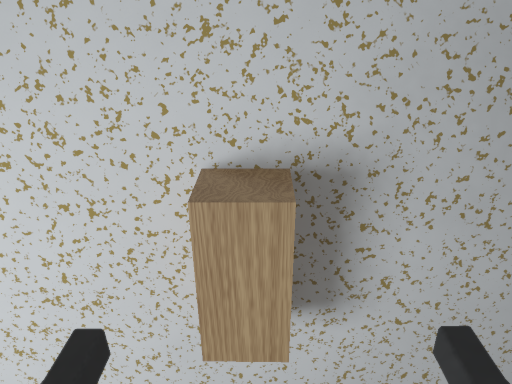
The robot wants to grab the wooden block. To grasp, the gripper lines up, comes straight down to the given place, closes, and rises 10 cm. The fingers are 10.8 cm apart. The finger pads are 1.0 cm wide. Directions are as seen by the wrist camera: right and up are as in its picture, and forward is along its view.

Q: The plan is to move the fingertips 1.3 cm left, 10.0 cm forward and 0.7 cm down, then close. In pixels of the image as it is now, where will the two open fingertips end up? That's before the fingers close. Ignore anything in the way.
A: (153, 286) and (332, 284)

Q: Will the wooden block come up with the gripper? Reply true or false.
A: true

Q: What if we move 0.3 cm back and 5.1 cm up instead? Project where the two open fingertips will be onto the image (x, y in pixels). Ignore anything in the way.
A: (104, 190) and (439, 184)
